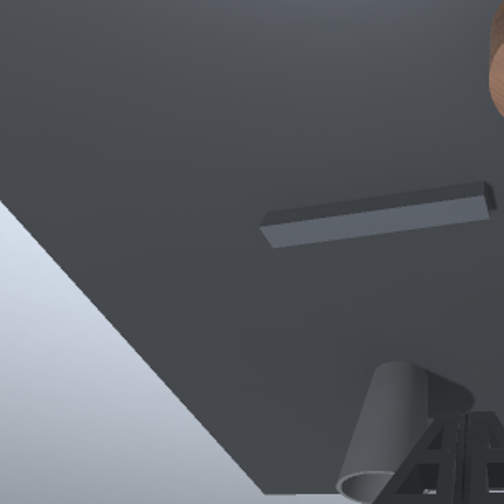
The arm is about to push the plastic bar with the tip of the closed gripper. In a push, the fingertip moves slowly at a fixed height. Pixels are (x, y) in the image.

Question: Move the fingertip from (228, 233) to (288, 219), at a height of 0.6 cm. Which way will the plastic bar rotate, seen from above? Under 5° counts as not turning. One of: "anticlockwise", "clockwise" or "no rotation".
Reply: no rotation
